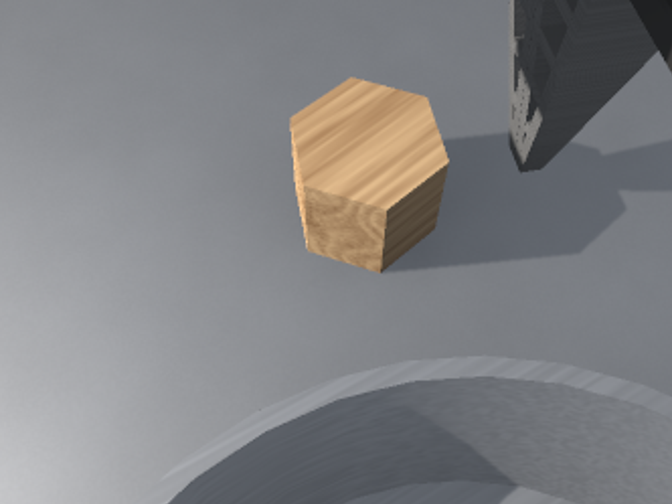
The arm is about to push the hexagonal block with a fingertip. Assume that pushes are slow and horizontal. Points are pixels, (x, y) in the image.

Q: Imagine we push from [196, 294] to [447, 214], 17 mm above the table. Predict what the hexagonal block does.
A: It slides, and turns counterclockwise by about 35° (seen from above).
